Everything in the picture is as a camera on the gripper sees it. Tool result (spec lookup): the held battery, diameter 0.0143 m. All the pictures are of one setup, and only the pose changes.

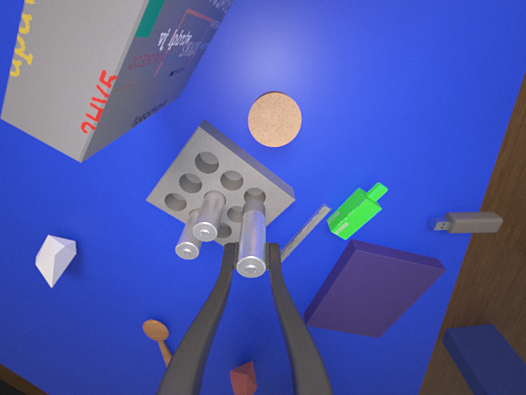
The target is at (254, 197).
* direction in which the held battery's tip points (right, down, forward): [0.00, -0.53, 0.85]

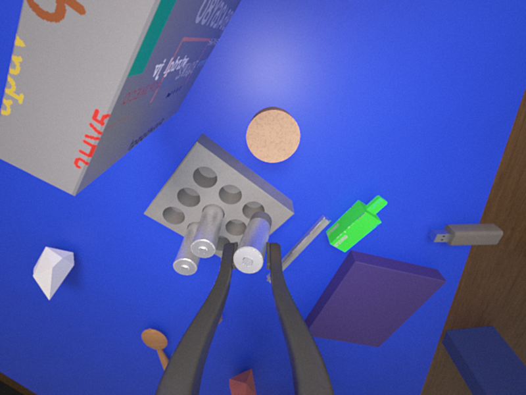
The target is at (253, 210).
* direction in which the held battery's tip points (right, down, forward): [0.12, -0.28, 0.95]

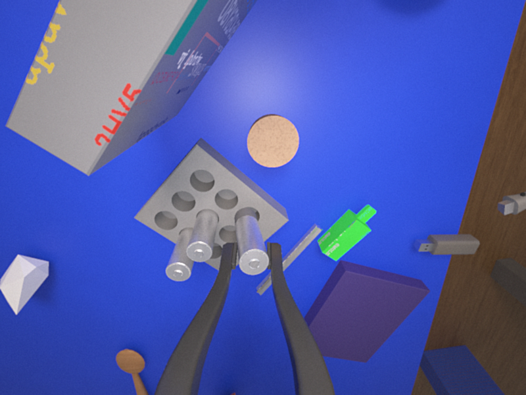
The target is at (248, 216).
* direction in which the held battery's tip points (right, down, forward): [-0.15, -0.35, 0.92]

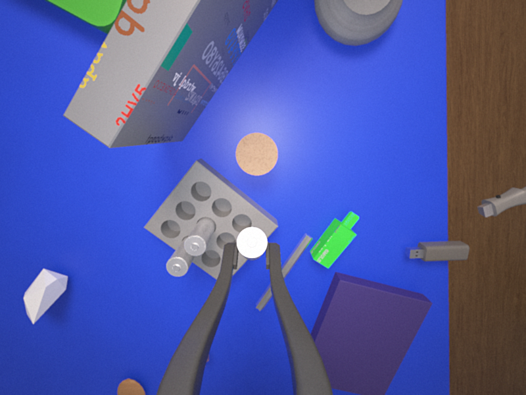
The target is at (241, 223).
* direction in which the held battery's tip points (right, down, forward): [-0.04, 0.27, 0.96]

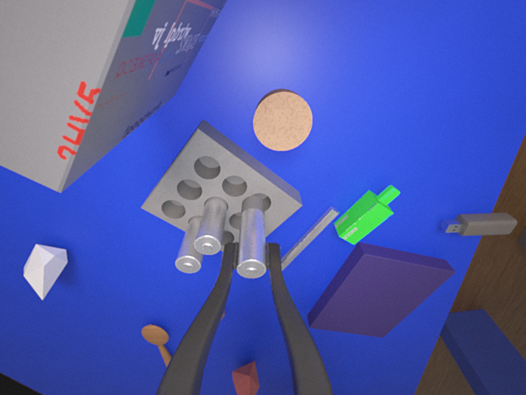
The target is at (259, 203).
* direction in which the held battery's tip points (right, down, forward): [-0.02, -0.61, 0.79]

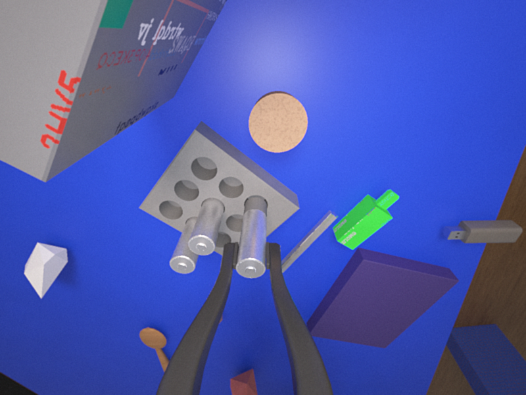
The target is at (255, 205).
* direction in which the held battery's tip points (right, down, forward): [0.03, -0.58, 0.82]

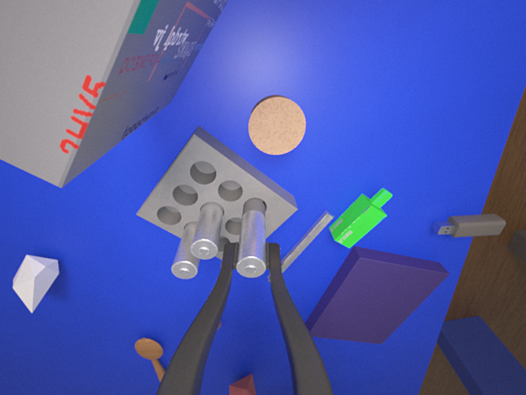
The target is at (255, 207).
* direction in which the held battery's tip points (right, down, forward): [0.00, -0.53, 0.85]

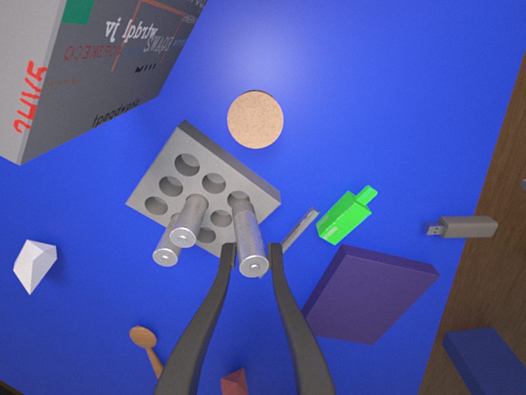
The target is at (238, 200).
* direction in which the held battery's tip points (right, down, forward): [-0.18, -0.51, 0.84]
